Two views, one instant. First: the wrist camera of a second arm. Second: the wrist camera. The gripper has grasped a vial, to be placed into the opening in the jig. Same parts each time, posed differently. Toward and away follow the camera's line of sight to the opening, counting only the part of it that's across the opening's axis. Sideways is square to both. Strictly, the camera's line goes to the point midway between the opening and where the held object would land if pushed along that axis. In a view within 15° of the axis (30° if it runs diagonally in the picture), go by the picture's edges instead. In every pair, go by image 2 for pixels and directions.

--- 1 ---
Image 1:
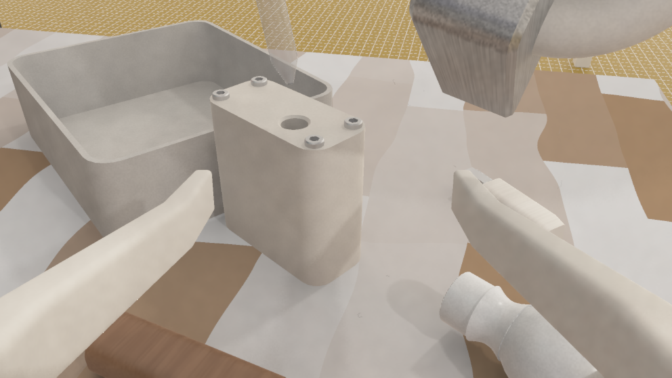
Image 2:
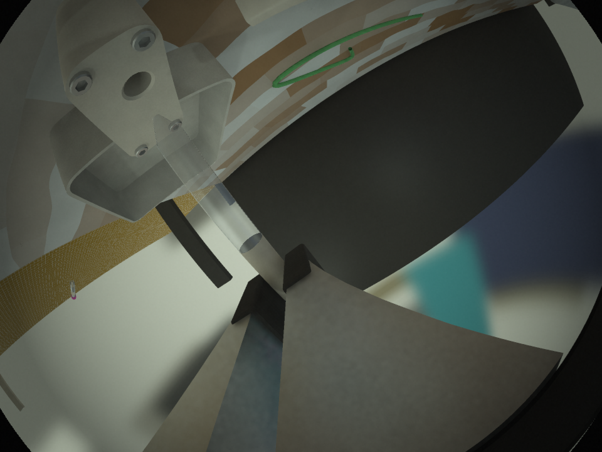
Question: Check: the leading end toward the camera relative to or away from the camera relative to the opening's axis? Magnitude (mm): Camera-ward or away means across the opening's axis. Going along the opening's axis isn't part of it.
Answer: Away, 2 mm
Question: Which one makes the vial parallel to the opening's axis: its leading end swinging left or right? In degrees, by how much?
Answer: Right, 1°
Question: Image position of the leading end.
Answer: (155, 116)
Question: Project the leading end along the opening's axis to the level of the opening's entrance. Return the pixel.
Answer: (139, 88)
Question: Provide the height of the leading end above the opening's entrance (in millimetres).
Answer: 14 mm

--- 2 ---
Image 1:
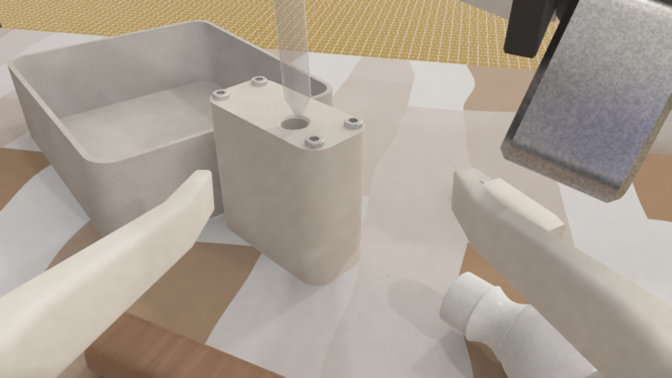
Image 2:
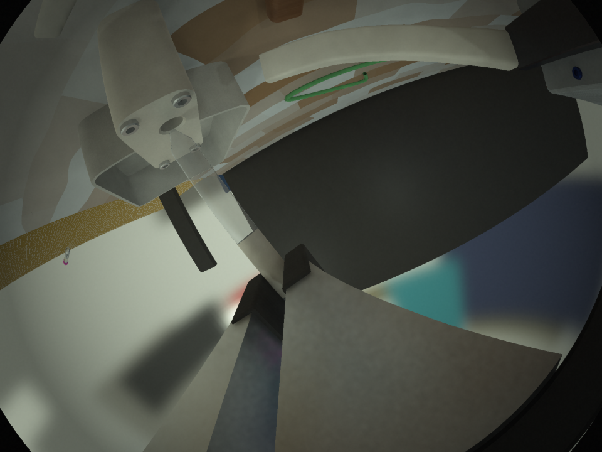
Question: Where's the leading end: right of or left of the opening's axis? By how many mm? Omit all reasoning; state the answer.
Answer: Left, 1 mm
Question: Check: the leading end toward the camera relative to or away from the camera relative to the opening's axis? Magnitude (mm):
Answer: Toward, 2 mm
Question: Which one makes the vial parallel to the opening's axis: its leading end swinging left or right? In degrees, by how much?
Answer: Right, 8°
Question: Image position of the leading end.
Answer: (172, 130)
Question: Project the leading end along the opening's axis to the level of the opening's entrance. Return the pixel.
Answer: (169, 125)
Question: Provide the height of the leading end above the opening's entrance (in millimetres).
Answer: 3 mm

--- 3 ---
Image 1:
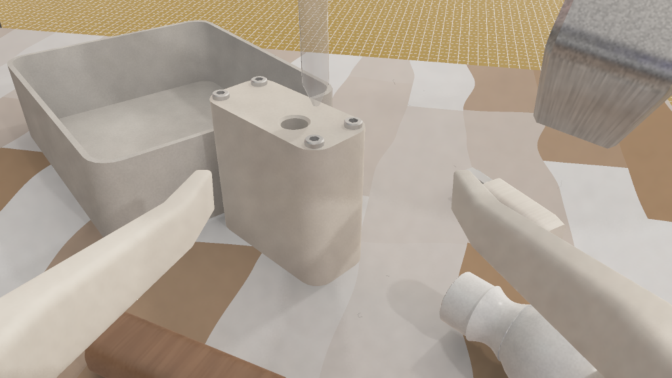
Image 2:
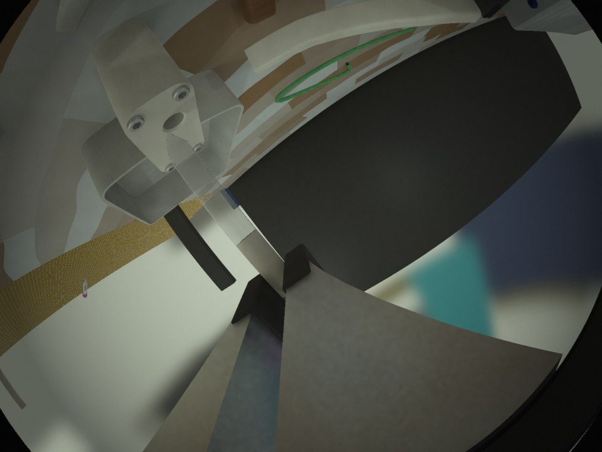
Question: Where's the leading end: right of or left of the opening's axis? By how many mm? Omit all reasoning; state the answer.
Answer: Left, 5 mm
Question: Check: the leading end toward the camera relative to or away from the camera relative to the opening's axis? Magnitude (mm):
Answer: Toward, 7 mm
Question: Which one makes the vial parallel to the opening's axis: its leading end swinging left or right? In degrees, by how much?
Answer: Right, 2°
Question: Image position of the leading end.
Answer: (168, 134)
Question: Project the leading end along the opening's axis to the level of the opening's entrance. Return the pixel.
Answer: (160, 122)
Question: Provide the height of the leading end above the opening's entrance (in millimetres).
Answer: 7 mm
